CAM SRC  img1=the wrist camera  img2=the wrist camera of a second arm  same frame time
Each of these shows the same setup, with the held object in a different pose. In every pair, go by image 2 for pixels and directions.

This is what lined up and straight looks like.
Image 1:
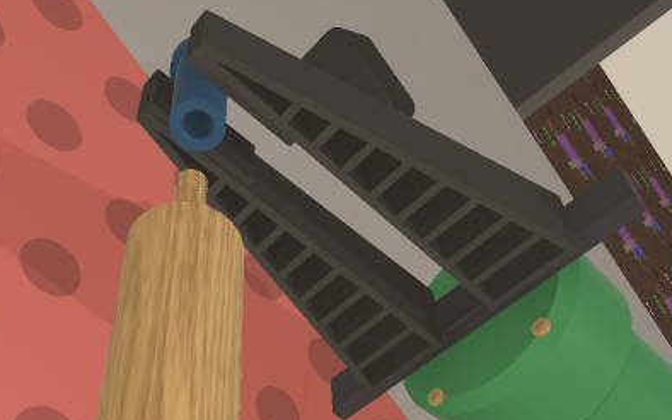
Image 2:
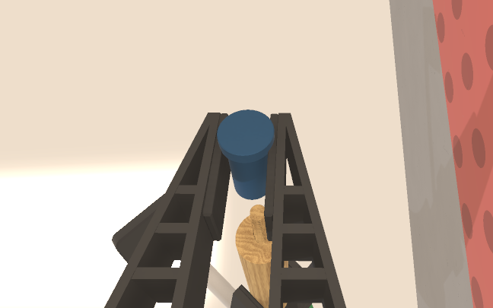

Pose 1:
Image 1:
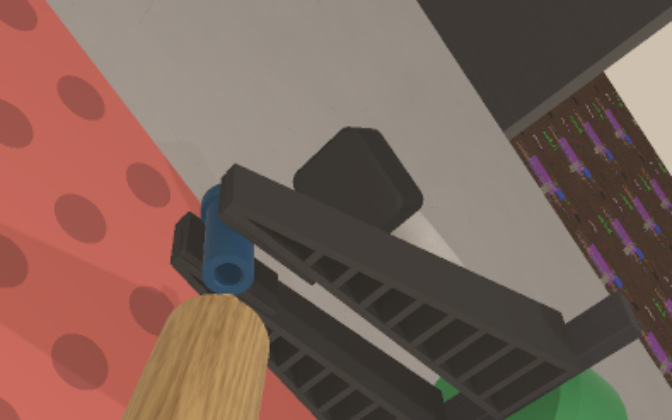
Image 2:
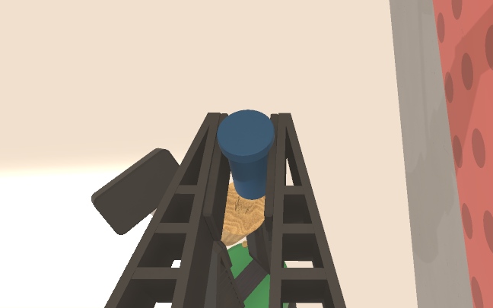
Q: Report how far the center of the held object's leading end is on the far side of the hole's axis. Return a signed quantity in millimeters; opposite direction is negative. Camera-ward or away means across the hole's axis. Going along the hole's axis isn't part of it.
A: 3.1
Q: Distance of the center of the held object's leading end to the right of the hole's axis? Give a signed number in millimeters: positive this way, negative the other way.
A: -2.6
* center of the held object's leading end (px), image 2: [247, 197]
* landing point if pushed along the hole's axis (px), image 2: [243, 175]
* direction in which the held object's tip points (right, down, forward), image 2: [0.23, -0.43, -0.87]

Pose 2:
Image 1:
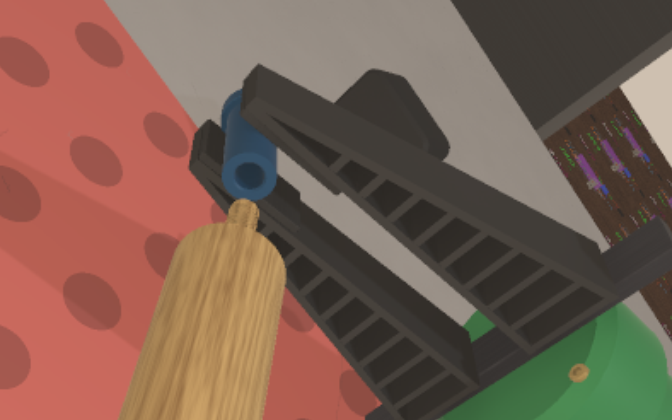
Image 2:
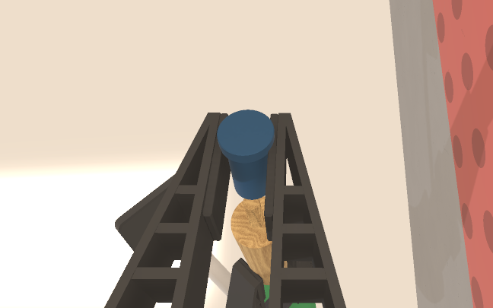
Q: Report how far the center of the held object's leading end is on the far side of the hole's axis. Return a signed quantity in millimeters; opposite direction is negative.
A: 3.0
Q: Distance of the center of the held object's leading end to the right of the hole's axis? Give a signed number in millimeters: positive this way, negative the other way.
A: -1.7
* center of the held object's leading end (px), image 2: [251, 201]
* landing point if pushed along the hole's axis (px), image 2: [246, 174]
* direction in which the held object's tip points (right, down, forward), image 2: [0.00, -0.60, -0.80]

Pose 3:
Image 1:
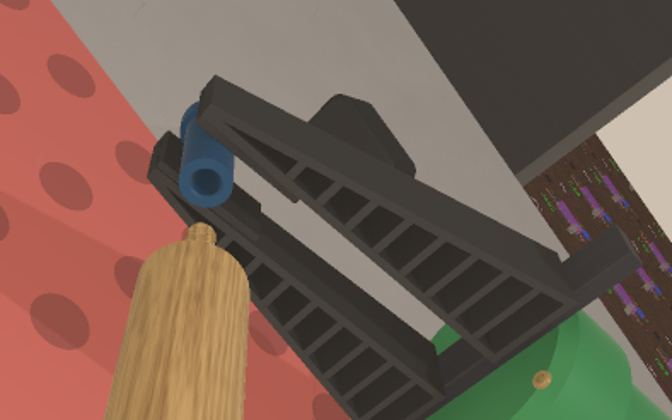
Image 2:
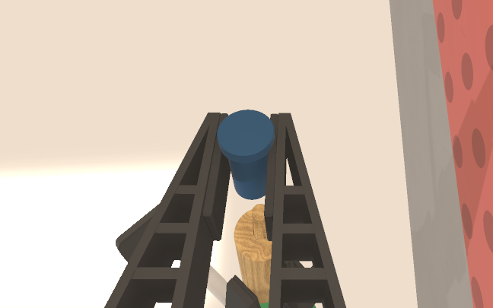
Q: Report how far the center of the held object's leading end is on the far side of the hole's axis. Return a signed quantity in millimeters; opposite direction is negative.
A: -1.1
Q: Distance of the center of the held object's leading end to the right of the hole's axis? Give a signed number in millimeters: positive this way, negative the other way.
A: 0.8
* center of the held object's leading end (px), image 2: [260, 211]
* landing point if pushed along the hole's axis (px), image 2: [256, 184]
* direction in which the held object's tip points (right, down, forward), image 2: [0.07, -0.64, -0.76]

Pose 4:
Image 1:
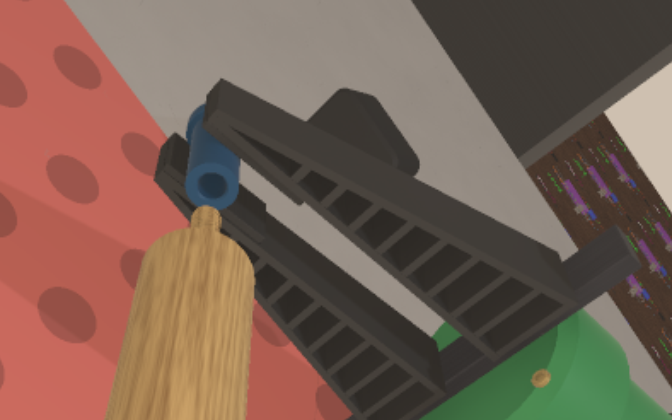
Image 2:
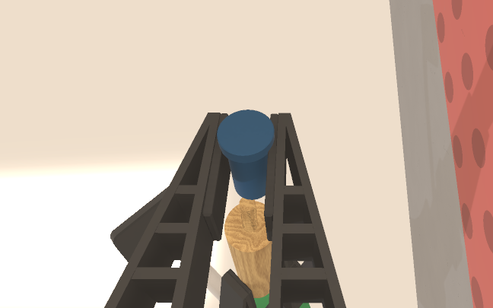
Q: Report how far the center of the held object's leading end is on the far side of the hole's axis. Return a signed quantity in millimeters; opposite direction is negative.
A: 4.1
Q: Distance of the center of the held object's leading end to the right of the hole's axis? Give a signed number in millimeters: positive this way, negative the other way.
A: -3.1
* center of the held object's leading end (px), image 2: [247, 202]
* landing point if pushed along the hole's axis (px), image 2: [241, 172]
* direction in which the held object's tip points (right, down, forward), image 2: [0.05, -0.65, -0.76]

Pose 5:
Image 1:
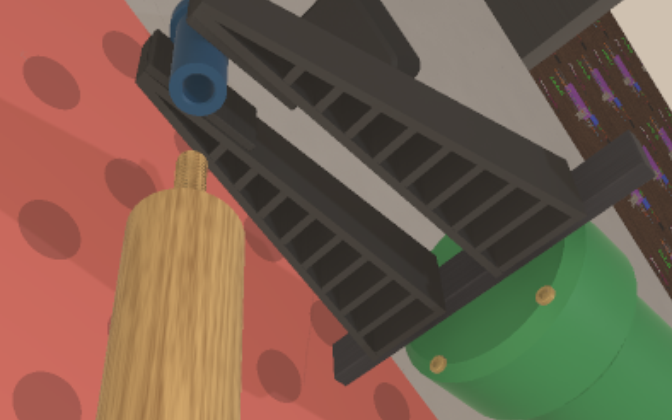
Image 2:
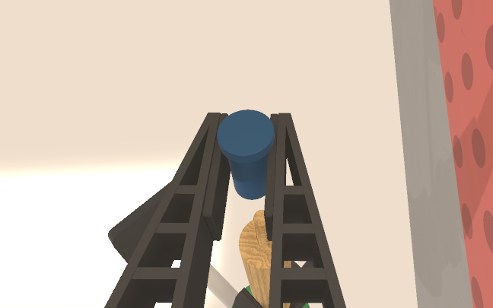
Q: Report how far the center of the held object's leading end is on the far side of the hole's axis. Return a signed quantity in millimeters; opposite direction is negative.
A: -1.3
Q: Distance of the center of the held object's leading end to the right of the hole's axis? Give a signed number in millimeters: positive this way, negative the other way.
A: 1.0
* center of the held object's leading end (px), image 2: [261, 217]
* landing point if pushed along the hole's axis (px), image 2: [257, 185]
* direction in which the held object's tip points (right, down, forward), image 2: [0.01, -0.69, -0.73]
